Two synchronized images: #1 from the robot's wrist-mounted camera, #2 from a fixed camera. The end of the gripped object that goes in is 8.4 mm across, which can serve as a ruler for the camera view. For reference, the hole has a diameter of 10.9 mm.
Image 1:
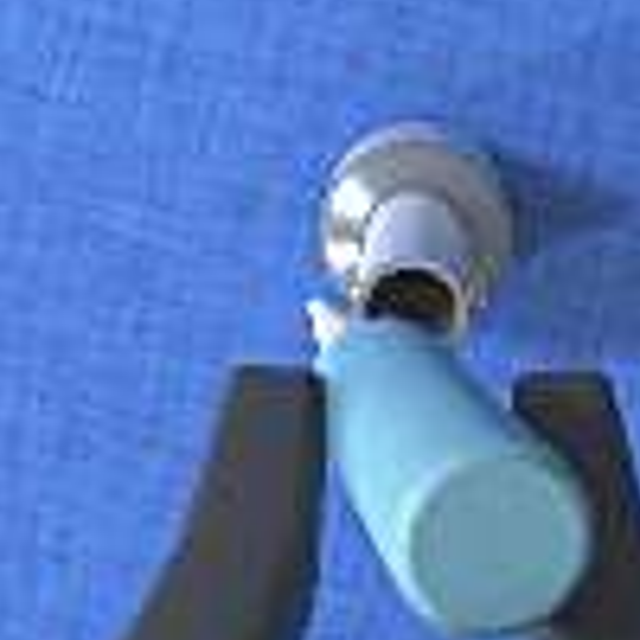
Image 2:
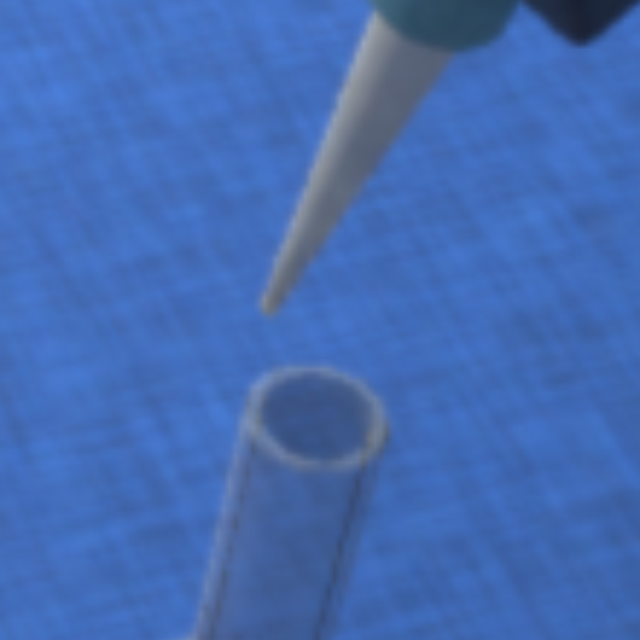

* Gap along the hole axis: 0.0041 m

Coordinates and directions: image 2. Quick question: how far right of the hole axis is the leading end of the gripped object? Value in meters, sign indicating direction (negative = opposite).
-0.0068

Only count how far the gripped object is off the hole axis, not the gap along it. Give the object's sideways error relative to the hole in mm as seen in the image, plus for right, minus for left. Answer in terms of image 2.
-6.8 mm
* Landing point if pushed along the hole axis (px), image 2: (262, 337)
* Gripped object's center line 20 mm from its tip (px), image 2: (335, 183)
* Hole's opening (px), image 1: (411, 314)
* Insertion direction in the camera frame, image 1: [-0.01, -0.19, 0.98]
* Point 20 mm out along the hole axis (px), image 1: (410, 355)
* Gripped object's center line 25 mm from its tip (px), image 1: (347, 345)
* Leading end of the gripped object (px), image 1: (317, 304)
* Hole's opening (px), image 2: (317, 417)

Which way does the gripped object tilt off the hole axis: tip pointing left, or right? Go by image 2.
Left

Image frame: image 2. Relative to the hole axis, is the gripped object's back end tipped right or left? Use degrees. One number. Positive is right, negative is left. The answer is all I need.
10

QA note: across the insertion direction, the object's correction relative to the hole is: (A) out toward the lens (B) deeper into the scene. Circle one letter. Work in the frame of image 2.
A
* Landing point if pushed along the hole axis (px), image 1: (319, 297)
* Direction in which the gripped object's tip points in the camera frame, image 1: [-0.19, -0.14, 0.97]
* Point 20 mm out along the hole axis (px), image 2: (353, 272)

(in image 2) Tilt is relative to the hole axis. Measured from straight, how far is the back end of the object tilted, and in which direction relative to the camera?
5°, toward the camera

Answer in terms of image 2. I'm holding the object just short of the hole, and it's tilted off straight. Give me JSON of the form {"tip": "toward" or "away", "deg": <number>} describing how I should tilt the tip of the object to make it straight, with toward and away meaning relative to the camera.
{"tip": "toward", "deg": 5}
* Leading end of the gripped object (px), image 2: (268, 308)
